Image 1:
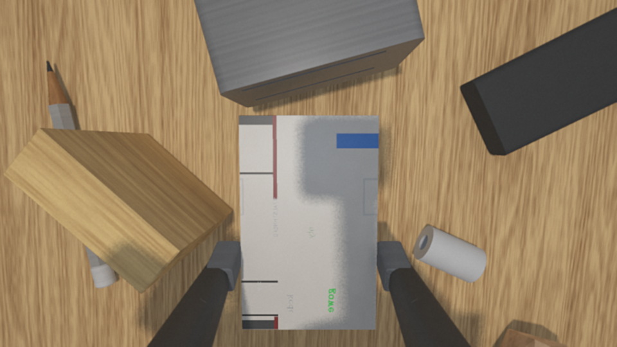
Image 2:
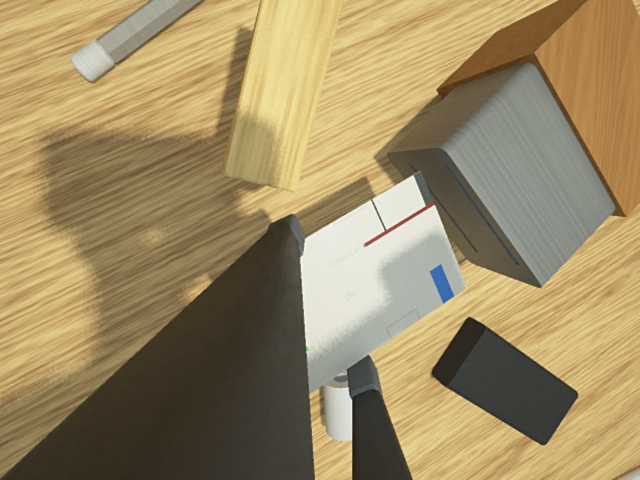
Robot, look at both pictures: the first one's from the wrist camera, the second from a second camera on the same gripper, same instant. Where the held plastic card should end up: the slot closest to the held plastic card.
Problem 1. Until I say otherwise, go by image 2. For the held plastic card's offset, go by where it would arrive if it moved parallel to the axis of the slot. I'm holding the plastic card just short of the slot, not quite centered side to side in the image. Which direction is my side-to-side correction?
Rightward.
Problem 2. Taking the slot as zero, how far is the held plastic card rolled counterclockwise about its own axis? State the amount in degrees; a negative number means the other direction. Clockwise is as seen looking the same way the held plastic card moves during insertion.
-2.3
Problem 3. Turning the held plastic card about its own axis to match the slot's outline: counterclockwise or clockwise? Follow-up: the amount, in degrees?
2.3 degrees counterclockwise
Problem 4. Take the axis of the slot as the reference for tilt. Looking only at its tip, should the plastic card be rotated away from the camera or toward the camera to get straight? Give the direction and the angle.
Toward the camera, 9.0°
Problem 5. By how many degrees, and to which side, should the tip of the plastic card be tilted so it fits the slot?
11.5° to the left
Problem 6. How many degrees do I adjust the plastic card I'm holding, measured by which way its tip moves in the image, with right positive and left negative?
-11.5°
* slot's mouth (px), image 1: (312, 71)
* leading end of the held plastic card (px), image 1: (308, 115)
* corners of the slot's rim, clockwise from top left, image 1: (241, 90), (386, 50), (384, 52), (242, 91)
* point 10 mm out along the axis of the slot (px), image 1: (319, 97)
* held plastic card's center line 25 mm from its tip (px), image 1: (308, 179)
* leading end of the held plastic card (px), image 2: (445, 232)
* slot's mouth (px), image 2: (483, 217)
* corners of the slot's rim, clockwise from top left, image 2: (443, 164), (446, 164), (519, 265), (515, 263)
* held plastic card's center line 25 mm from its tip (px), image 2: (393, 264)
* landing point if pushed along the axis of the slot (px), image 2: (471, 206)
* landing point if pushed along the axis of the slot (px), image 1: (299, 77)
